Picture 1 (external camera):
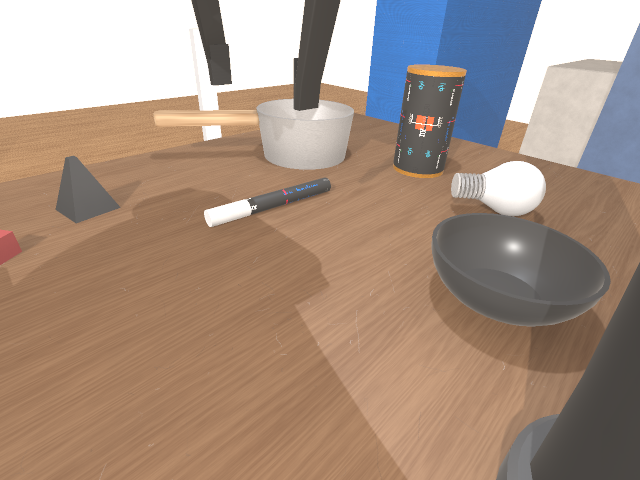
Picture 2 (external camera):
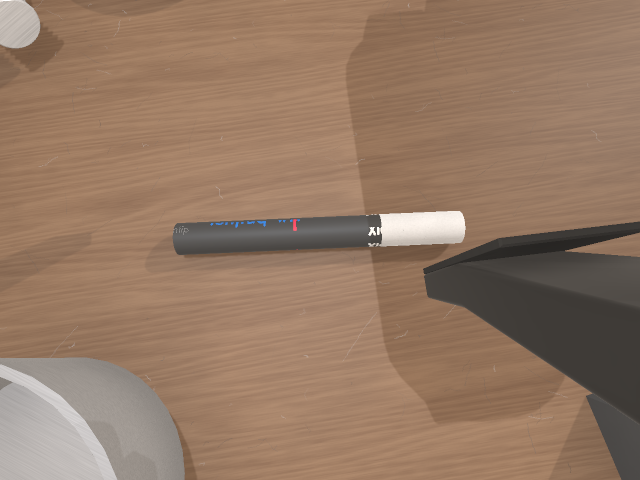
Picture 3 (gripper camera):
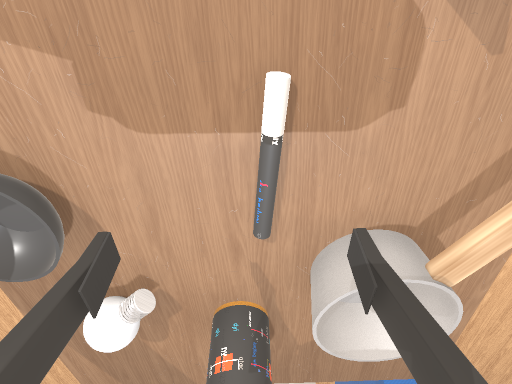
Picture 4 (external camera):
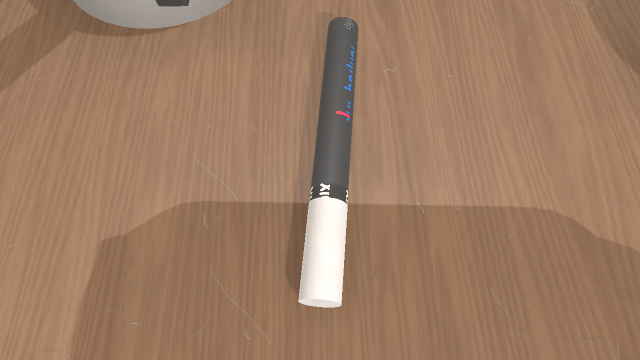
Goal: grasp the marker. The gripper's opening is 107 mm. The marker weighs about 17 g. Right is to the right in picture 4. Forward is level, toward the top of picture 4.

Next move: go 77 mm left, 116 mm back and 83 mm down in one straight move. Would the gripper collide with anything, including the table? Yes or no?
Yes
